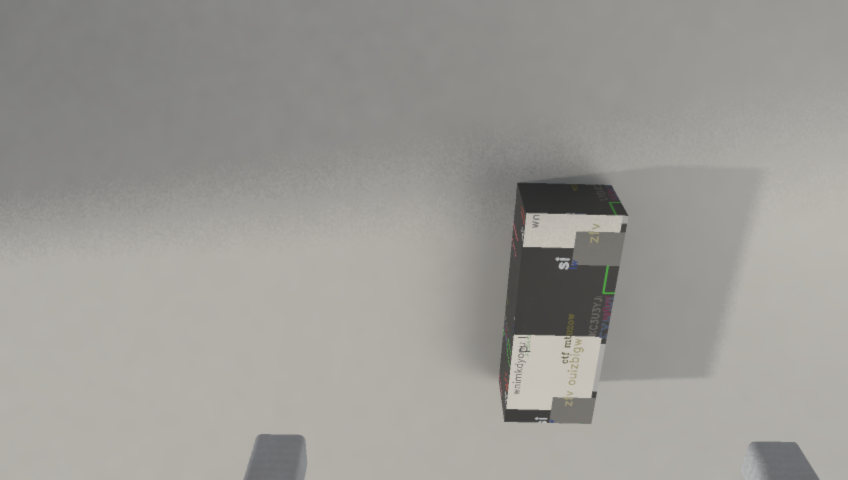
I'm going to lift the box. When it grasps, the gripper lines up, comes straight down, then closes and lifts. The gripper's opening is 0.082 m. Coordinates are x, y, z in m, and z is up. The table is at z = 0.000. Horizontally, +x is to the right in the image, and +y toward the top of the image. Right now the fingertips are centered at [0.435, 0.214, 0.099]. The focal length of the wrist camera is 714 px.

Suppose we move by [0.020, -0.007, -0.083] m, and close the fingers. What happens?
It's held firmly, and lifts cleanly.
